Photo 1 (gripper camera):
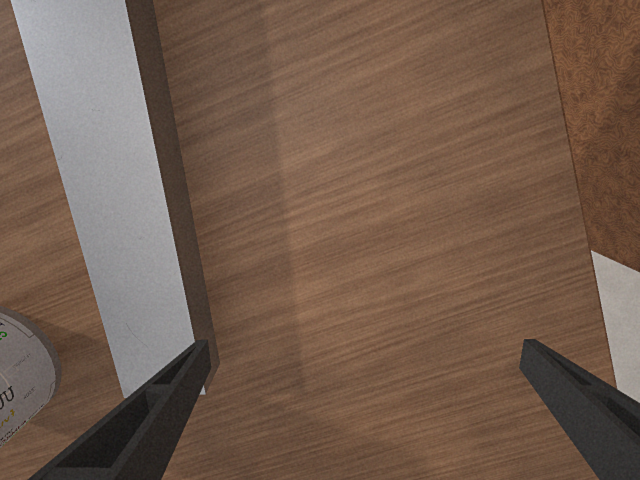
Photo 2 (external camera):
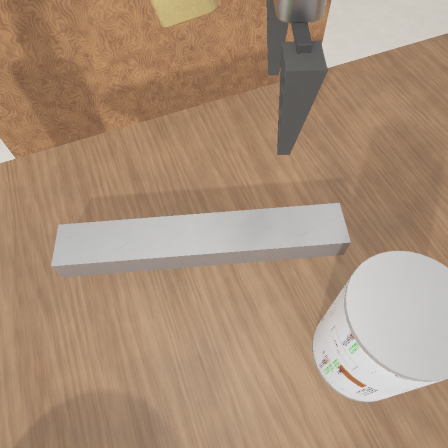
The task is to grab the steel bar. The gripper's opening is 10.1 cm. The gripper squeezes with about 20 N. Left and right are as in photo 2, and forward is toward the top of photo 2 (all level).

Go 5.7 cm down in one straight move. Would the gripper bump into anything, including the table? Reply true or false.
false
